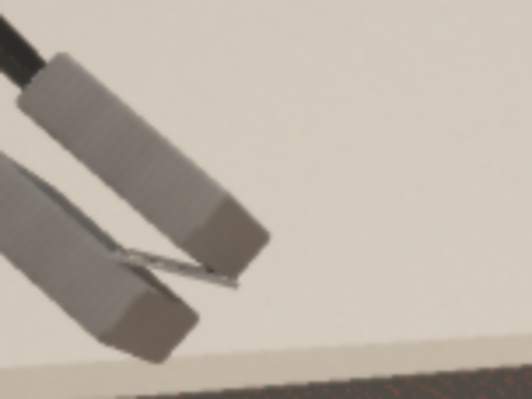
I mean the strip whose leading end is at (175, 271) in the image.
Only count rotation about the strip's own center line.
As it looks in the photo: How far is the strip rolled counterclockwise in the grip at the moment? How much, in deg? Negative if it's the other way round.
27
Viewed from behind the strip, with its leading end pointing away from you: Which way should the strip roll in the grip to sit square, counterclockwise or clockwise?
Counterclockwise
